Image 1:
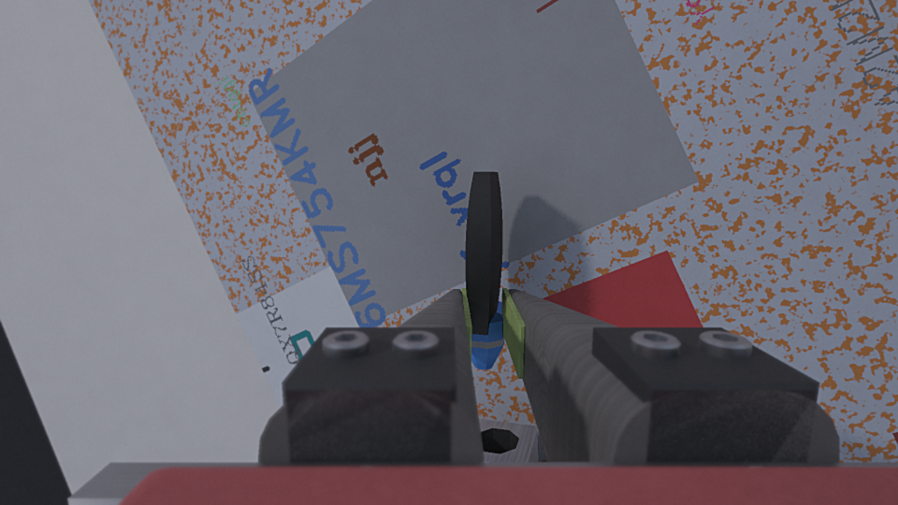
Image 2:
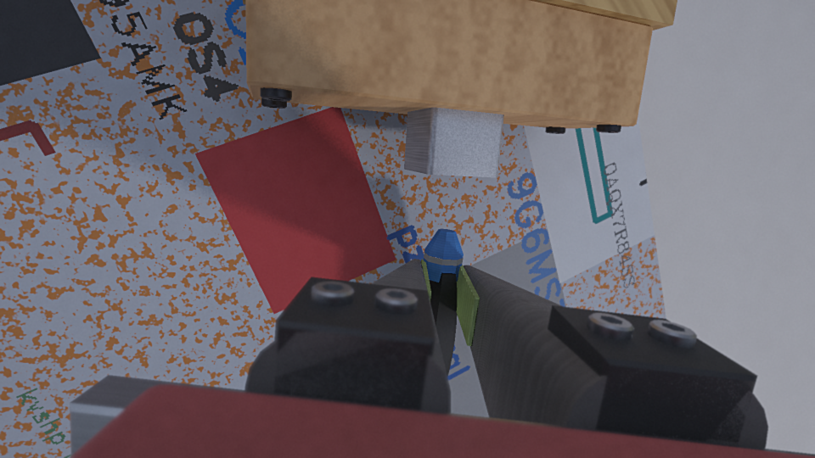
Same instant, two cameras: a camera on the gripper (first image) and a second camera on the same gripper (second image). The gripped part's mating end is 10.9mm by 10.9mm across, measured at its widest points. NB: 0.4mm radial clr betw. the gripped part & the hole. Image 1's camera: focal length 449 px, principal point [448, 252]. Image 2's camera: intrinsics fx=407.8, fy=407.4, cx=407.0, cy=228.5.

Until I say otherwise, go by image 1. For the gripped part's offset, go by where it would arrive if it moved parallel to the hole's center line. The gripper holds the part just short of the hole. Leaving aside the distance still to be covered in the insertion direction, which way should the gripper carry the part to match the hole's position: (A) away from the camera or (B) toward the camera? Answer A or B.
B

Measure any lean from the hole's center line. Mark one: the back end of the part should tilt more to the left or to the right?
left

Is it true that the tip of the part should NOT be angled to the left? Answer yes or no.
yes

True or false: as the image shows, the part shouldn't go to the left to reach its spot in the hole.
True

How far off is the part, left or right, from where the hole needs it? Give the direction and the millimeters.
2.6 mm left
